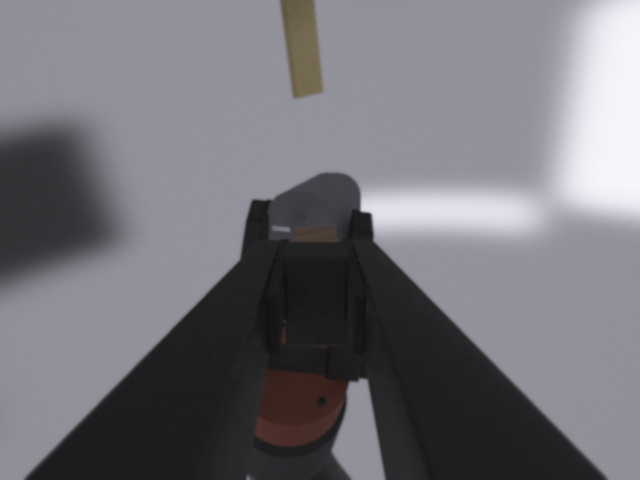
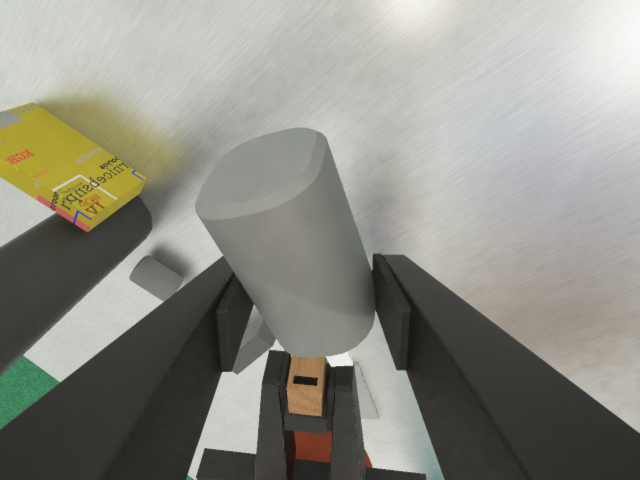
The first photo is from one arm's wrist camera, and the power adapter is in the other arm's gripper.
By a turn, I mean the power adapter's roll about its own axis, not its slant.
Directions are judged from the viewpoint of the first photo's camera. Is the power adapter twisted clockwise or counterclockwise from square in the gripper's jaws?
counterclockwise

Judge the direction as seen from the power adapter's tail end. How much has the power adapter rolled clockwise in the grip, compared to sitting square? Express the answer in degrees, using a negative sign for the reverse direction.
9

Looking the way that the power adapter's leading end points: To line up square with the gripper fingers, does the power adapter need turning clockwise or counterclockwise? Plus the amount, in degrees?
counterclockwise, 9 degrees
